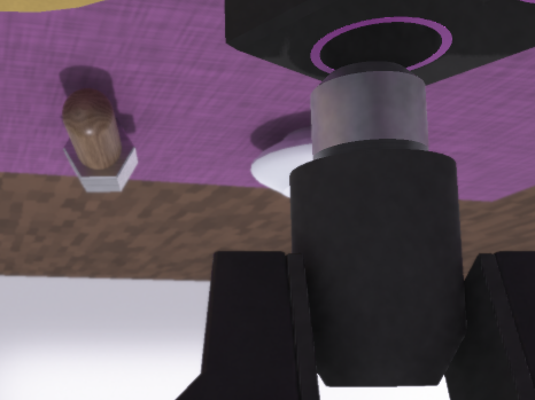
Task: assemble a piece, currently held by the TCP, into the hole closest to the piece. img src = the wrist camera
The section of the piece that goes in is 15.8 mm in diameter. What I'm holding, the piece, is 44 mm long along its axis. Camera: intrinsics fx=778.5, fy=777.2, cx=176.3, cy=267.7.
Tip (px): (366, 76)
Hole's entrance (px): (379, 49)
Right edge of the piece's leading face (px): (406, 72)
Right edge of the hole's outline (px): (442, 41)
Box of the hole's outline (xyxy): [319, 21, 441, 73]
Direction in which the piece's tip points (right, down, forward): [-0.01, -0.99, 0.14]
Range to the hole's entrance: 11.5 cm
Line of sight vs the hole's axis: 66 degrees
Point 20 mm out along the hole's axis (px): (387, 190)
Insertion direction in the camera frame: [-0.01, -0.99, 0.16]
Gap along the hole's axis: 2.1 mm
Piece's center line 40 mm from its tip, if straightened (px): (381, 358)
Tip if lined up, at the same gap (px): (380, 64)
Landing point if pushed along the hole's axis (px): (365, 62)

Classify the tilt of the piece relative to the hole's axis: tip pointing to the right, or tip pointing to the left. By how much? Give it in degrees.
0 degrees

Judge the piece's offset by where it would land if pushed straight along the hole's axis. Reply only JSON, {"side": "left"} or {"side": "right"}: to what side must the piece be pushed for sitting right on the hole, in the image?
{"side": "right"}

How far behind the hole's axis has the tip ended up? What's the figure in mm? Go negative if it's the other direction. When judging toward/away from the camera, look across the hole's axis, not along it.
3.8

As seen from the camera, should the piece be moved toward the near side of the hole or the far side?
near
